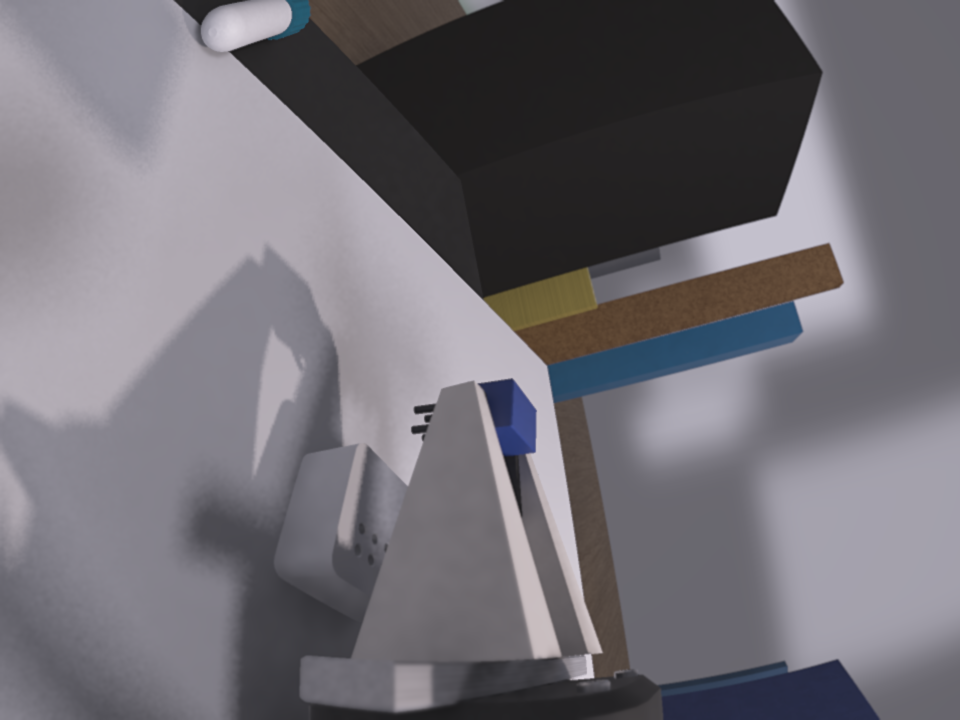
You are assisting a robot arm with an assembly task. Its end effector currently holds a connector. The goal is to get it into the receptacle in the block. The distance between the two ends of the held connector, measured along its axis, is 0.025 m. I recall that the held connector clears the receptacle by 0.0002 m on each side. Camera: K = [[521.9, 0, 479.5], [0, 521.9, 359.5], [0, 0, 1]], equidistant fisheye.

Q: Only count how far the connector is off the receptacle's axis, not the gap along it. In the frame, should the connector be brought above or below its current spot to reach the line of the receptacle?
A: Below
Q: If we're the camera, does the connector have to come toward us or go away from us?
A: toward us
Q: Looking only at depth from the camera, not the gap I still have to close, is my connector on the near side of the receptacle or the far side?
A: It's on the far side.
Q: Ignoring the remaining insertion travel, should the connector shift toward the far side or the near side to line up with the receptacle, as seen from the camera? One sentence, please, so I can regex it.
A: It should shift toward the near side.
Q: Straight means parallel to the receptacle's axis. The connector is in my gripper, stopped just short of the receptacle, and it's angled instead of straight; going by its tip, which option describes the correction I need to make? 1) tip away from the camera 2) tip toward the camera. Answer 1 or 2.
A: 2
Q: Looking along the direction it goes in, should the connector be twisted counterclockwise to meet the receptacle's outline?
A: No.
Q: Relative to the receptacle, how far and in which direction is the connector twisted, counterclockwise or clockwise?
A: It's twisted 13° counterclockwise.
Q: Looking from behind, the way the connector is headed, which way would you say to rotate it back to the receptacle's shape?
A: Clockwise.
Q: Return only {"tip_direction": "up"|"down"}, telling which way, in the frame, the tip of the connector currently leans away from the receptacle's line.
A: {"tip_direction": "up"}
